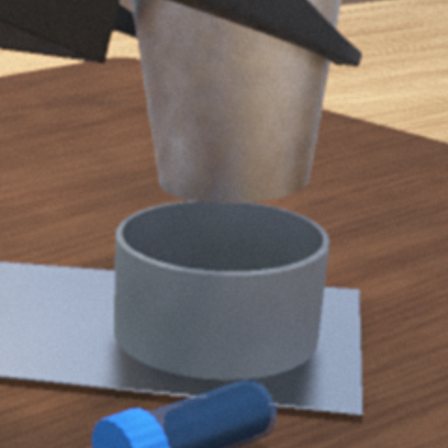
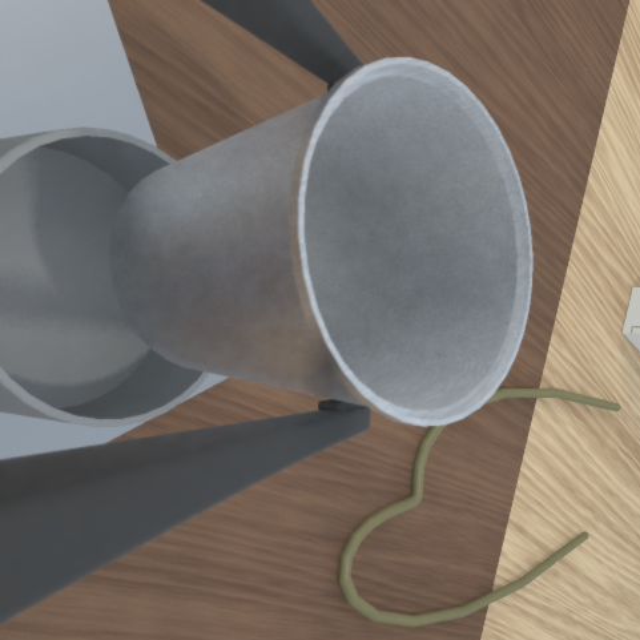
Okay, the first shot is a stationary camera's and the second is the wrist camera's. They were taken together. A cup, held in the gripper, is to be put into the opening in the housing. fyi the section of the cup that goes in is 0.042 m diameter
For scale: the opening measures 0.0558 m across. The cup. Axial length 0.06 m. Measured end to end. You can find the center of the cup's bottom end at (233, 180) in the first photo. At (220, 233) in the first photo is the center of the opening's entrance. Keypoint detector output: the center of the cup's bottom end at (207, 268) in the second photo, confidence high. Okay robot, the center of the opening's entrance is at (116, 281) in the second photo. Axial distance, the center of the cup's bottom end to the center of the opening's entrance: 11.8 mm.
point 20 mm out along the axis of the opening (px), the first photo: (225, 165)
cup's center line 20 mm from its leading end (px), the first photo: (234, 111)
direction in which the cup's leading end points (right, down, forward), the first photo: [0.09, 0.90, 0.42]
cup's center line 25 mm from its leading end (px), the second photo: (291, 260)
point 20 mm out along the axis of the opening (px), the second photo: (179, 281)
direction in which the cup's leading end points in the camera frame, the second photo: [-0.84, -0.02, 0.54]
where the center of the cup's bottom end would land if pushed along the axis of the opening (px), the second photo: (171, 268)
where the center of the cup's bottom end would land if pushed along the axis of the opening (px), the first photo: (230, 219)
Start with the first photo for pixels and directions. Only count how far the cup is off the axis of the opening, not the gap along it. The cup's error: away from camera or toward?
Away from the camera.
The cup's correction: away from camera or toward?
Toward the camera.
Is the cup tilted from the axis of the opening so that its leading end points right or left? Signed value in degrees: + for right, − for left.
3
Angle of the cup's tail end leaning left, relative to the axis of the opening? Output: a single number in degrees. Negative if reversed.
3
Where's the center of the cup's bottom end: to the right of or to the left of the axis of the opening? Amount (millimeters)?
2 mm right
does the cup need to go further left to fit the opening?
yes
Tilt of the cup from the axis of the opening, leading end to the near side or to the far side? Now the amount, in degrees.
1 degree to the near side
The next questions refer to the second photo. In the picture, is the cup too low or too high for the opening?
It's too high in the picture.
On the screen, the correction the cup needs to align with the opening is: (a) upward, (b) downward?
(b) downward
